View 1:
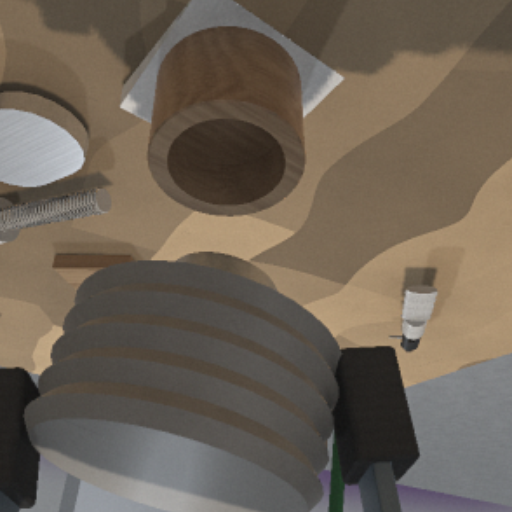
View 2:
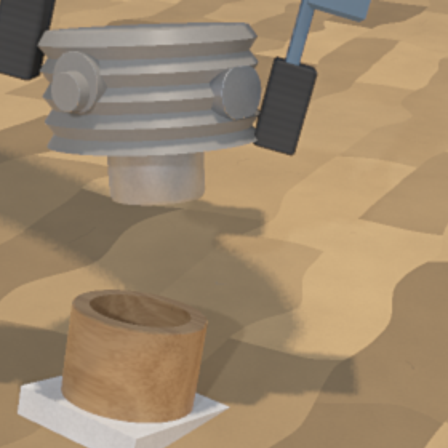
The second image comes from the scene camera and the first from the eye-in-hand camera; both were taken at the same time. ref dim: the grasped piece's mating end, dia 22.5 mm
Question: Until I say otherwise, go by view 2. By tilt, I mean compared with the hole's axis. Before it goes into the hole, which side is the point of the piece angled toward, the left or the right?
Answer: It's angled toward the right.

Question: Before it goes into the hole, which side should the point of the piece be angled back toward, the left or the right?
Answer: It should be angled back toward the left.

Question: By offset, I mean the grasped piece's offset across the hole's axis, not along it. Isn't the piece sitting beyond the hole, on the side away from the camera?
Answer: No

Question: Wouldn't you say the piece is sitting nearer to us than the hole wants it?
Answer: Yes
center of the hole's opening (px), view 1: [226, 165]
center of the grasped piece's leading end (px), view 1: [223, 287]
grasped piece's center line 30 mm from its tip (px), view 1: [181, 432]
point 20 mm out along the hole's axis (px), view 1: [223, 240]
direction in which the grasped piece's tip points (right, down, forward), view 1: [0.23, -0.83, 0.51]
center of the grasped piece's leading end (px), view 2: [158, 196]
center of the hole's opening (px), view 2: [140, 310]
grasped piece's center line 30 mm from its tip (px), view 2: [150, 65]
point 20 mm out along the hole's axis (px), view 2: [152, 231]
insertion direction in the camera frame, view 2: [-0.18, 0.92, 0.34]
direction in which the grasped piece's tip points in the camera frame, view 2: [0.03, 0.94, 0.34]
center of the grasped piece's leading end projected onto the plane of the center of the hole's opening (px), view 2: [140, 313]
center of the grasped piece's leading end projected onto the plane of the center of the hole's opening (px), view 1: [227, 175]

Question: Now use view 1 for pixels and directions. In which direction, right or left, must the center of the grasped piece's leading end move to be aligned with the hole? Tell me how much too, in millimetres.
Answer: left, 0.2 mm
